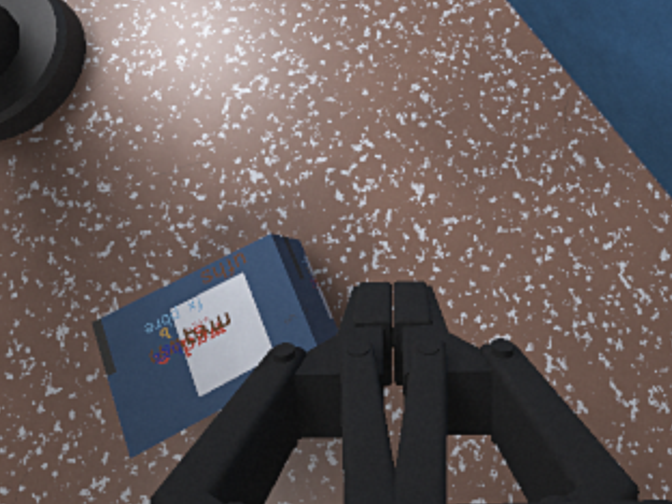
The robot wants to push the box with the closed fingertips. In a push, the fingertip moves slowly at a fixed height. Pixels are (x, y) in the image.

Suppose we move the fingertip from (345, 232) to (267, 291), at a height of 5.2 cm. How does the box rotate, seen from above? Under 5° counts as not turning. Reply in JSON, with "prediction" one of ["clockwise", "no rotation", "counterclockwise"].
{"prediction": "no rotation"}
